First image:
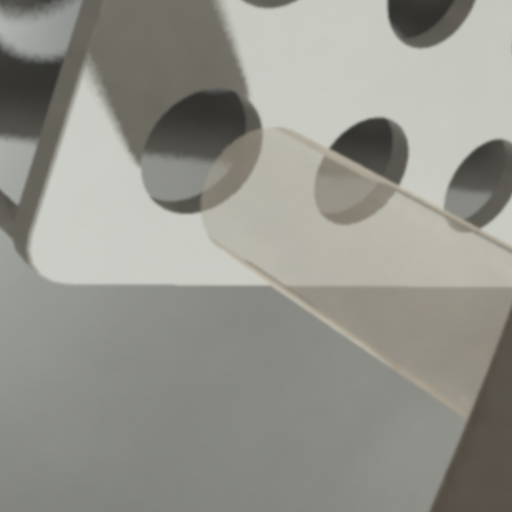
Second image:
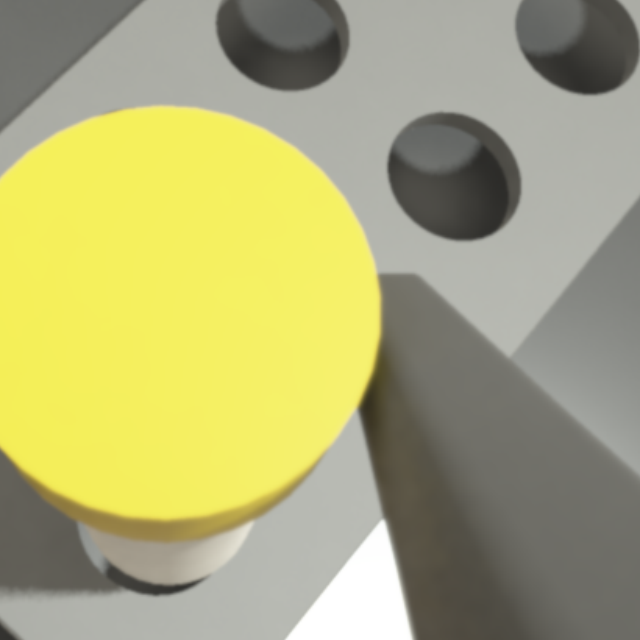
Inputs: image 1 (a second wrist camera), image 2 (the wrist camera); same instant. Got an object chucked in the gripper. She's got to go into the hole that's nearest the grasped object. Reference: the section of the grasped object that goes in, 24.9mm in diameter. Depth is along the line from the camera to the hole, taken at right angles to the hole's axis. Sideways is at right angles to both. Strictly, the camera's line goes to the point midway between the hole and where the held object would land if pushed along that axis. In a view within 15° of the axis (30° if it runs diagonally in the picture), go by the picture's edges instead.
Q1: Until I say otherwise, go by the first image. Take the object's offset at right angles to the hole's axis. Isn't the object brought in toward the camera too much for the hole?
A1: Yes
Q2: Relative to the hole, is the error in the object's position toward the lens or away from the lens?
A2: Toward the lens
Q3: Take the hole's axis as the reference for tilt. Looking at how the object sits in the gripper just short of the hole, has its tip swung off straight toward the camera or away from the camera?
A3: Its tip has swung 9° away from the camera.
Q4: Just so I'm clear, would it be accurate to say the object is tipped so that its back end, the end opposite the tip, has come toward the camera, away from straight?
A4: Yes
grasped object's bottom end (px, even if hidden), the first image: (262, 193)
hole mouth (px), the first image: (204, 152)
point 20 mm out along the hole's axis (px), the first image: (269, 202)
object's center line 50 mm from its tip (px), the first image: (443, 302)
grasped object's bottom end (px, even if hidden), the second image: (168, 496)
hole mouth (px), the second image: (156, 513)
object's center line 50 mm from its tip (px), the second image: (166, 428)
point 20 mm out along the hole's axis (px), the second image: (177, 495)
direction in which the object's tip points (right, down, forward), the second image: [0.02, 0.31, 0.95]
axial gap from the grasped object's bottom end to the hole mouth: 18 mm
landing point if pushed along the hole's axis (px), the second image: (149, 513)
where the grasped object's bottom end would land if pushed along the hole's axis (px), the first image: (202, 148)
